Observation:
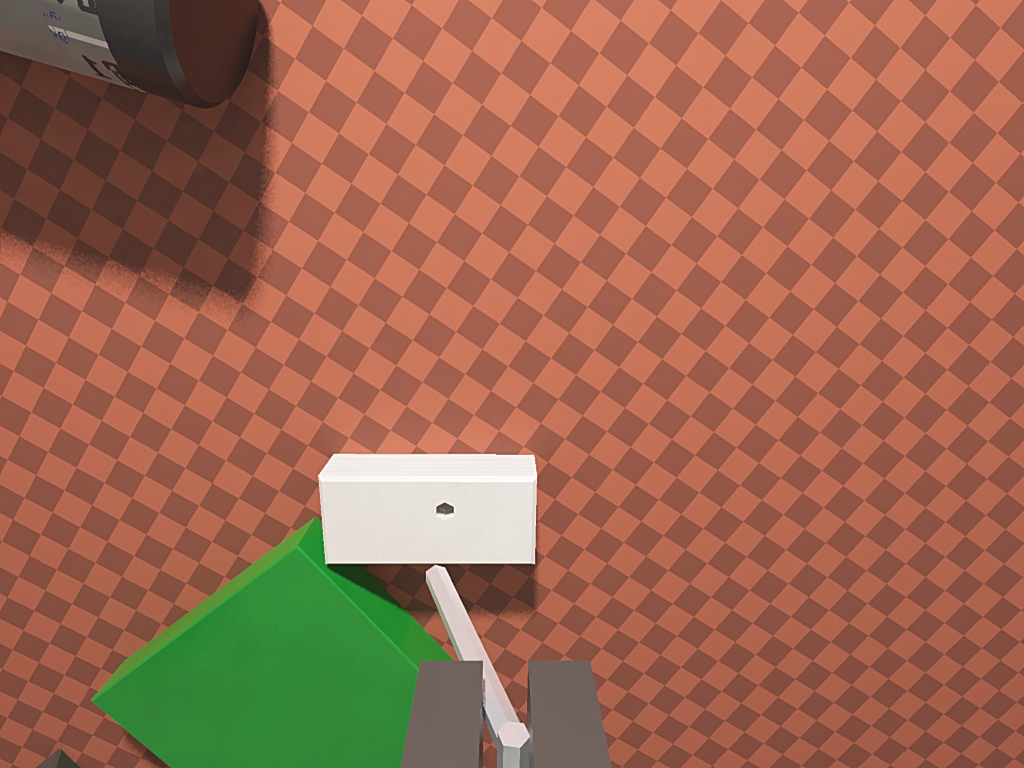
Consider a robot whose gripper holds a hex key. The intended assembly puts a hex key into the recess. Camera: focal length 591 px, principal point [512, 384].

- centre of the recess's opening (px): [444, 511]
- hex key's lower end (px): [435, 573]
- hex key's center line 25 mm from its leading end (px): [463, 637]
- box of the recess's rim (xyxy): [435, 502, 453, 520]
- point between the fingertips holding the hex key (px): [505, 702]
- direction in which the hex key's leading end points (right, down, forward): [-0.37, -0.28, 0.89]
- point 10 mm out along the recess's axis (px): [441, 527]
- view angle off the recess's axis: 28°
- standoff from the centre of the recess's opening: 0.031 m
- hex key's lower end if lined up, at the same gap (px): [433, 568]
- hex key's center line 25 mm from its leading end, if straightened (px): [422, 639]
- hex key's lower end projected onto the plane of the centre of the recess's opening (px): [446, 516]

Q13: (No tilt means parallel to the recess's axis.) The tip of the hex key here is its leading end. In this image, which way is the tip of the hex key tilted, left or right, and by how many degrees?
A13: Left, 21 degrees

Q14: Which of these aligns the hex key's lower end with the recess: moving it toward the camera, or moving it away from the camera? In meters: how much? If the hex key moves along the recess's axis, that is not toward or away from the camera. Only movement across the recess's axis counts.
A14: 0.002 m toward

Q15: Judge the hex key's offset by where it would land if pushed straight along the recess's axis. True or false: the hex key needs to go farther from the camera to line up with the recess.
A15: False

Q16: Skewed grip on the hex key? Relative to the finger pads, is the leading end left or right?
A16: left
